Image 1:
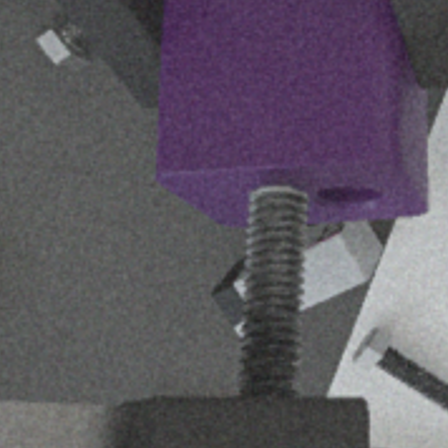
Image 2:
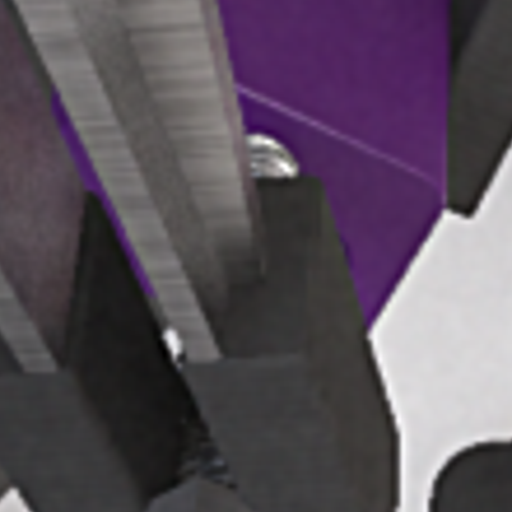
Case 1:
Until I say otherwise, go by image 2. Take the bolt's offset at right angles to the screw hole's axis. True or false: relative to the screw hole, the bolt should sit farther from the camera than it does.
True
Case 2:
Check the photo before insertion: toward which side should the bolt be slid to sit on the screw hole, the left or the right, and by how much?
The right, 4.2 mm
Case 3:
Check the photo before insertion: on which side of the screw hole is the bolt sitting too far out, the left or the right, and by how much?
The left, 4.2 mm
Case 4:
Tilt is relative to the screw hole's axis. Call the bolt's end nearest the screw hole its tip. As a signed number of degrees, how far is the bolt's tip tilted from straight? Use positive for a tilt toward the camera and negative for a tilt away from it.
-3.7°
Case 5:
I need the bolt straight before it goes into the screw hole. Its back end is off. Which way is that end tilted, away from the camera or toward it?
Toward the camera.
